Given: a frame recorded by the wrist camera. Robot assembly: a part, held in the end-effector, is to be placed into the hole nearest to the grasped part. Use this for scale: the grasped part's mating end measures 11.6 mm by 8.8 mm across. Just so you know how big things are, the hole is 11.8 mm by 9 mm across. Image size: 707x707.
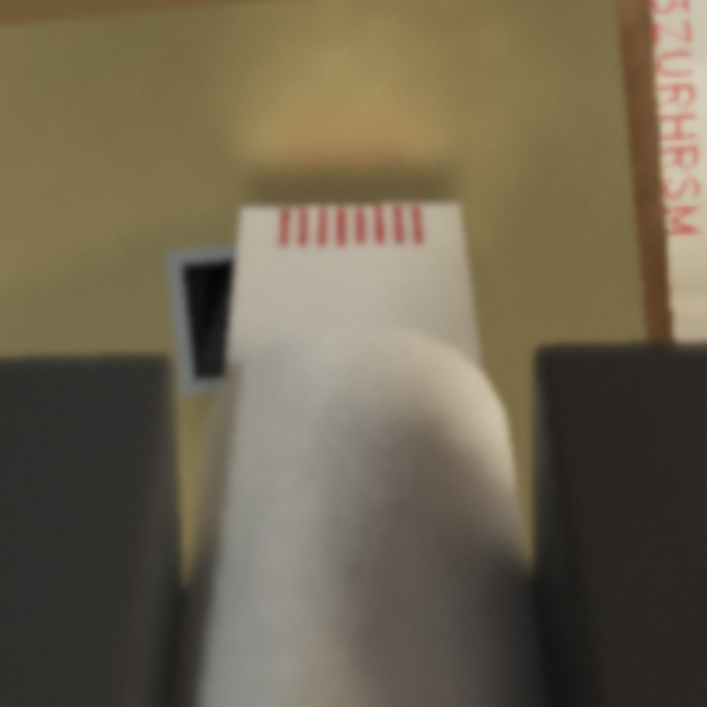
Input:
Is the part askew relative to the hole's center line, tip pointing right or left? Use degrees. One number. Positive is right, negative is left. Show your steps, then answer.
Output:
Tip at [351, 262]
20 mm back along its center line: [357, 535]
If it were straight, that would be at [355, 537]
The difference has a component of 1.8 px right
At about 23.78 px/mm, that's 1.8 / 23.78 = 0.1 mm
Its rear end leans asin(0.1 / 20) = 0° that way
Answer: 0
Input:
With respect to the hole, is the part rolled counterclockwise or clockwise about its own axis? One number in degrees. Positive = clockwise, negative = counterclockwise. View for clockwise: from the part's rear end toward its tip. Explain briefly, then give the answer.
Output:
Across its tip, its midline runs from [243, 265] to [459, 260]
Matched to the hole, that would run from [244, 273] to [458, 251]
So it's rolled about 5° clockwise
Answer: 5
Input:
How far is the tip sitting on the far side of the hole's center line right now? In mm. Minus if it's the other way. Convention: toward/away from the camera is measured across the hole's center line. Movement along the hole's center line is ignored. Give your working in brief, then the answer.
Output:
Tip at [351, 262], hole at [293, 311]
Gap along the axis ≈ 2.1 mm
Pushed straight in, it lands at [351, 240]
Its miss has a component of 72.4 px toward the camera
Scale that way ≈ 17.31 px/mm
Offset = 72.4 / 17.31 = 4.2 mm
Answer: -4.2
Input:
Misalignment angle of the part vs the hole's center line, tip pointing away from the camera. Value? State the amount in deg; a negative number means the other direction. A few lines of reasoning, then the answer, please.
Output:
Tip at [351, 262]
20 mm back along its center line: [357, 535]
If it were straight, that would be at [355, 537]
The difference has a component of 1.5 px toward the camera
At about 22.4 px/mm, that's 1.5 / 22.4 = 0.1 mm
Its rear end leans asin(0.1 / 20) = 0° that way
Answer: 0
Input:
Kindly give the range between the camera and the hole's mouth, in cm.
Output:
10.6 cm
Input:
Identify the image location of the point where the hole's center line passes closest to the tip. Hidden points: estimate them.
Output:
[292, 335]
